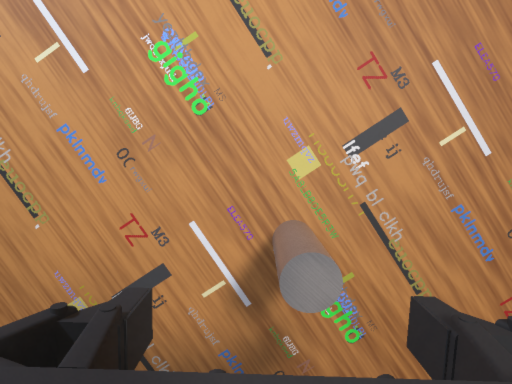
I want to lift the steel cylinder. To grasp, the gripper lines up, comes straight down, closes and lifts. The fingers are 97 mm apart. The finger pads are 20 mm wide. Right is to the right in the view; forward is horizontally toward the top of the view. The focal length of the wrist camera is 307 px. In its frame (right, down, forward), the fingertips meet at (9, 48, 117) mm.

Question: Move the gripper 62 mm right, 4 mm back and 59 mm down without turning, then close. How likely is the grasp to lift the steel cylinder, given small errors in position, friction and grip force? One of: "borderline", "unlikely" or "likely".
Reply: unlikely

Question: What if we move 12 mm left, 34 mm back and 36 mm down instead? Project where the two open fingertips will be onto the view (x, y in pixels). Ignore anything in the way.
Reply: (155, 342) and (346, 348)

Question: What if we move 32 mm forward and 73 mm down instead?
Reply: (191, 203) and (352, 207)

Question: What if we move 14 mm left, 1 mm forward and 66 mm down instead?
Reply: (167, 256) and (330, 260)

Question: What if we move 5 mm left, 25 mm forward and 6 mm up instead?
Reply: (131, 254) and (406, 263)

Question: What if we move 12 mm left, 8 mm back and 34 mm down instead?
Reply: (151, 294) and (348, 300)

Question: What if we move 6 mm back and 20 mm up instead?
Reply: (132, 363) and (437, 373)
